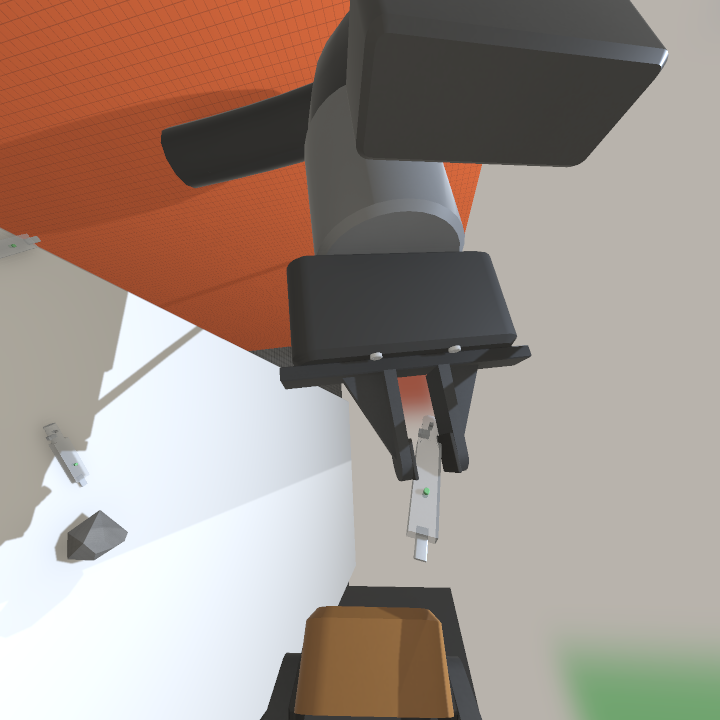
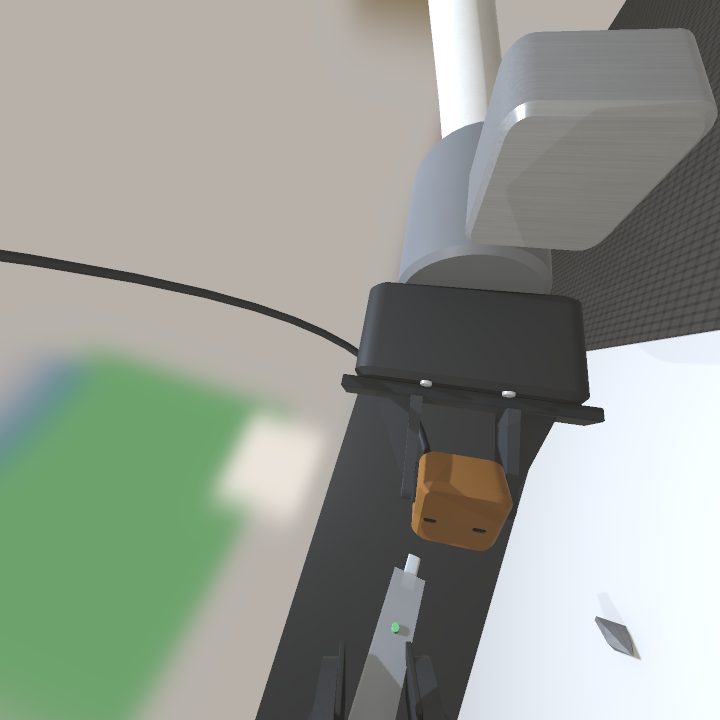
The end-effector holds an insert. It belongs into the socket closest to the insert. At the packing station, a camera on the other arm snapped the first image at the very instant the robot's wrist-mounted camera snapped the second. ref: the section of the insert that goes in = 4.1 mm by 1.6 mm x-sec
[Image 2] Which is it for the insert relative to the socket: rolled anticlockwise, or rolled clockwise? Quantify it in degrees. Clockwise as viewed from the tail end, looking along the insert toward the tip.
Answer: Can't tell exactly from this view: somewhere between 29° clockwise and 8° anticlockwise. I'd look again from closer, or from another side.
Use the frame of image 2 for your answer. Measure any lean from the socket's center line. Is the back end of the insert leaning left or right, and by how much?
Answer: Left, 12°
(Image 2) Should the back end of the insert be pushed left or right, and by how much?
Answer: Right, 12°
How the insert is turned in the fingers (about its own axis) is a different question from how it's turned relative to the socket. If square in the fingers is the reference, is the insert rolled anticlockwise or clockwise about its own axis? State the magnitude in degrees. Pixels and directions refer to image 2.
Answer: Unclear from this view: somewhere between 5° clockwise and 31° anticlockwise. A closer look or another angle would help.
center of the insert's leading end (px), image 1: (420, 560)
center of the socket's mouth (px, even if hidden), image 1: (408, 619)
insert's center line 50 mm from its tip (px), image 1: (429, 432)
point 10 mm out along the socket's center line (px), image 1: (405, 575)
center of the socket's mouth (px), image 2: (429, 520)
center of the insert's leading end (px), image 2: (414, 556)
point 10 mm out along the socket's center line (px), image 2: (429, 548)
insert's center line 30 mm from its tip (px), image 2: (383, 675)
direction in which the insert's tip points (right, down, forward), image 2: [0.40, -0.47, 0.79]
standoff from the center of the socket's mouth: 13.9 mm
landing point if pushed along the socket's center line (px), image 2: (416, 517)
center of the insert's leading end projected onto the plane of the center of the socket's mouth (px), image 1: (426, 619)
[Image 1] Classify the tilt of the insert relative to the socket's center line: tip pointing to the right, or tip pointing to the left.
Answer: left
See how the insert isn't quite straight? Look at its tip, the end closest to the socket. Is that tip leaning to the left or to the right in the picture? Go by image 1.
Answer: Left
